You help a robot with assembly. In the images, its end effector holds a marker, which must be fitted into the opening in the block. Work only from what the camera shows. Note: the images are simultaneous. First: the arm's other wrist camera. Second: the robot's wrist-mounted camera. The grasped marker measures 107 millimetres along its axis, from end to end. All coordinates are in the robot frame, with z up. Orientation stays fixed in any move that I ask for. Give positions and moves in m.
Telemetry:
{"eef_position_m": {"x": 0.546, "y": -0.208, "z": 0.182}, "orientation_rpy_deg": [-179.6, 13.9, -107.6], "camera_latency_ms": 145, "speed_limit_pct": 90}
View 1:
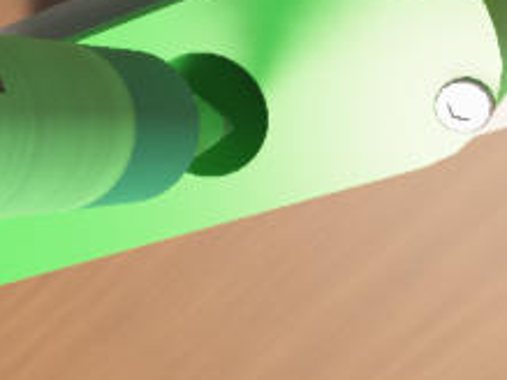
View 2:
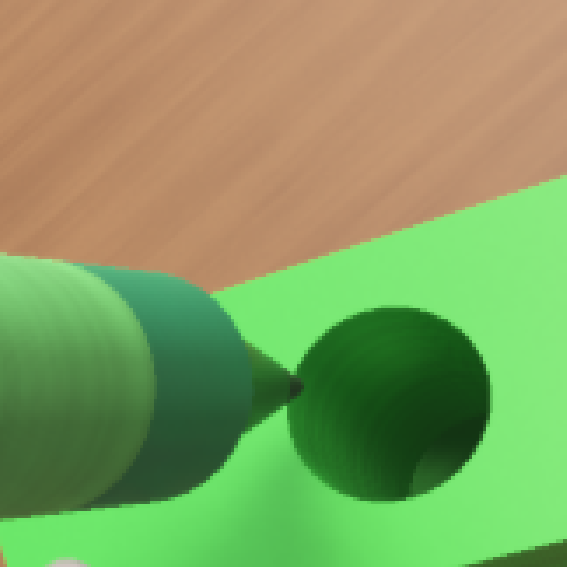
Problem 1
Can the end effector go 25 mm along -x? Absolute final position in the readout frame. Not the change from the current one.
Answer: {"x": 0.521, "y": -0.208, "z": 0.182}
